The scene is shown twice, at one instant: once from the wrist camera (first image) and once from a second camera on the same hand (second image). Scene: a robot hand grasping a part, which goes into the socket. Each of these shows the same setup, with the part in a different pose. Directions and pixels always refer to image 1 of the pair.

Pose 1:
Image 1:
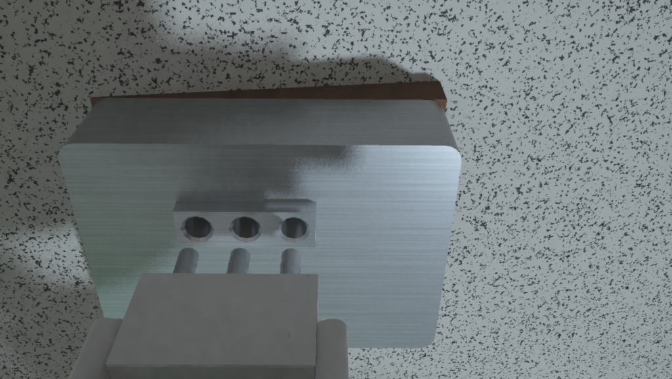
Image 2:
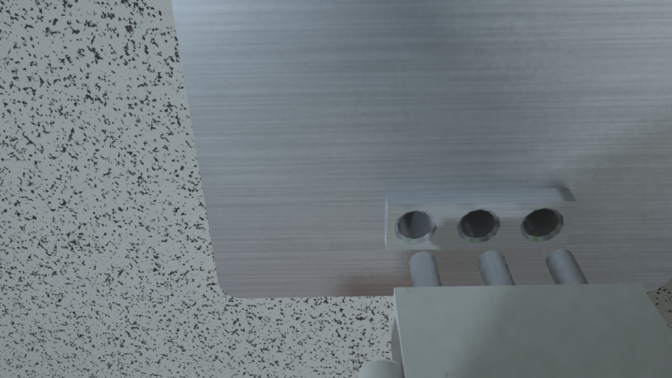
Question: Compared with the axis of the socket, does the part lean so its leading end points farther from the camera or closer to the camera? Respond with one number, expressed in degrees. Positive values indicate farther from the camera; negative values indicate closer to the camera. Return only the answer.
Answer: 0.0
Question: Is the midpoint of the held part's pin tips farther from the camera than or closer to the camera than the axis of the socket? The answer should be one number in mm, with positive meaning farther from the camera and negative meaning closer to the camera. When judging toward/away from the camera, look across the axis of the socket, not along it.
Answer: 0
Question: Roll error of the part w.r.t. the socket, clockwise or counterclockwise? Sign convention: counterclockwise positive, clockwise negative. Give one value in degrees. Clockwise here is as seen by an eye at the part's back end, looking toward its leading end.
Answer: 0.0
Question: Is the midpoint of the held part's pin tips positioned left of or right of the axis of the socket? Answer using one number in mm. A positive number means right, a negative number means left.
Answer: 0
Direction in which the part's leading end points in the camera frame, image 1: [0.00, -0.55, 0.83]

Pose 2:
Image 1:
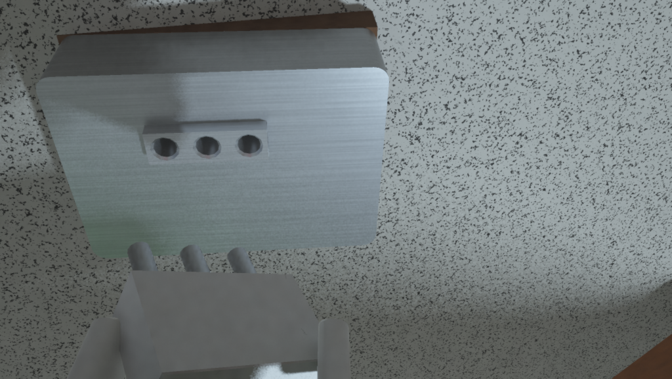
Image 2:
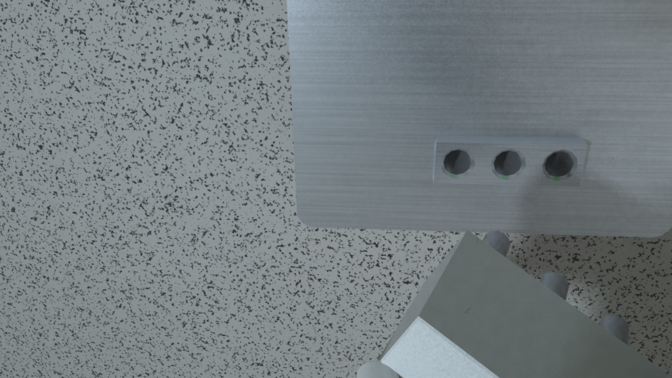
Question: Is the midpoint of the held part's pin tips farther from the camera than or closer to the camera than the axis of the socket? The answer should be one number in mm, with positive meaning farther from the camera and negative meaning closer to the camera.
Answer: -3
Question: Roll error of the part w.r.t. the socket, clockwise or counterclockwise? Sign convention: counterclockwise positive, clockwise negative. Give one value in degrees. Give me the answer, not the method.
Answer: -28.3
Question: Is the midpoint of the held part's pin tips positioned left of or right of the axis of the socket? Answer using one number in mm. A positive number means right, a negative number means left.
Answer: -1
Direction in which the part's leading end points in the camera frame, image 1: [-0.44, -0.60, 0.67]

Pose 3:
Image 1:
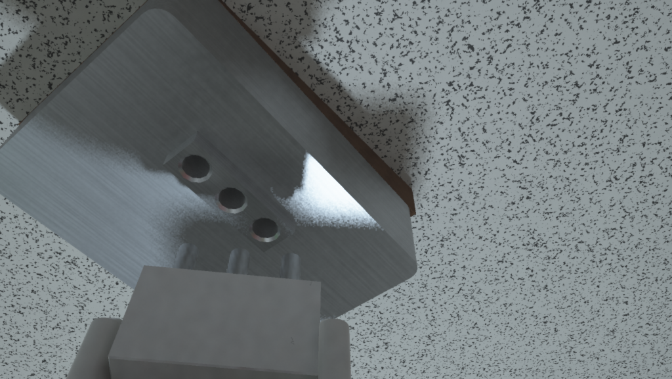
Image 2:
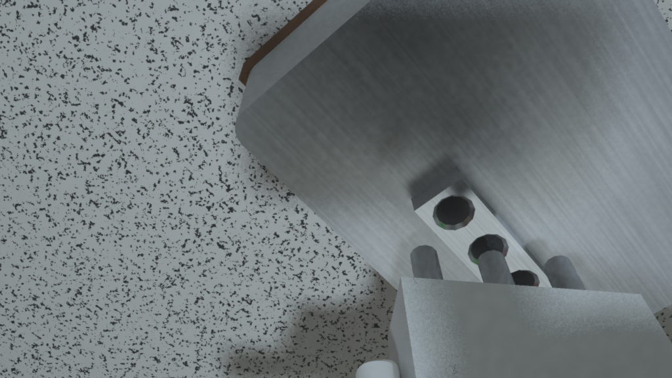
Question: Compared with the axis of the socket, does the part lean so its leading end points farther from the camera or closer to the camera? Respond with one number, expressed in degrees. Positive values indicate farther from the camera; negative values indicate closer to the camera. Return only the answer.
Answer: 2.7
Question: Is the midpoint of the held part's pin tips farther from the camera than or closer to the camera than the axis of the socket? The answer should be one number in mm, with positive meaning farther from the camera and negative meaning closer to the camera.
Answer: 6
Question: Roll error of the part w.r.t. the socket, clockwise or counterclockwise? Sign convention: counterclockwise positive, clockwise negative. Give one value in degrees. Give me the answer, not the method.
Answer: 43.5
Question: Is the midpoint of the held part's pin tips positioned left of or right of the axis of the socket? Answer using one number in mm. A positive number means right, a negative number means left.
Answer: 5
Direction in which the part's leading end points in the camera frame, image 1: [0.00, -0.55, 0.83]

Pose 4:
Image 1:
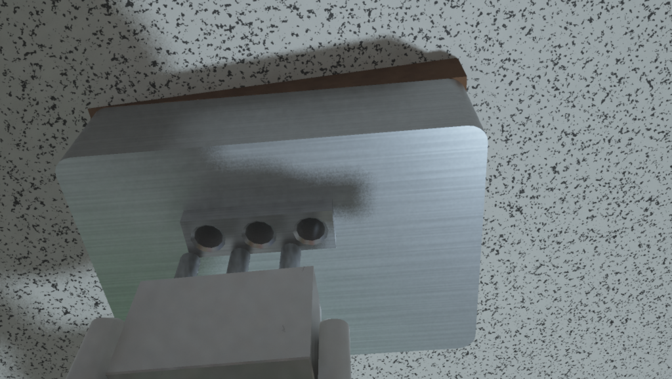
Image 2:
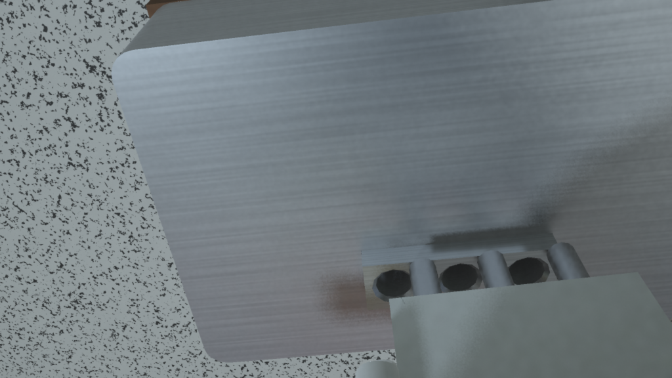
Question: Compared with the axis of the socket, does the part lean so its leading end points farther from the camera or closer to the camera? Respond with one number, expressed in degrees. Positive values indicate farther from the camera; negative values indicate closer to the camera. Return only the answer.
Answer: 0.0
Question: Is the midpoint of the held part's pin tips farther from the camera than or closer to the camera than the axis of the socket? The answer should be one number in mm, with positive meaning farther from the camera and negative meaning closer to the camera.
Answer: 6
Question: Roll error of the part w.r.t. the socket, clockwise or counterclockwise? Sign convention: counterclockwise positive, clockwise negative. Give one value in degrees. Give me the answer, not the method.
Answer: 1.5
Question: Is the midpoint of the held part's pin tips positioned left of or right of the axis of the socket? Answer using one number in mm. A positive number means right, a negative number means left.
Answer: -3
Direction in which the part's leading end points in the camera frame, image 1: [0.00, -0.55, 0.83]
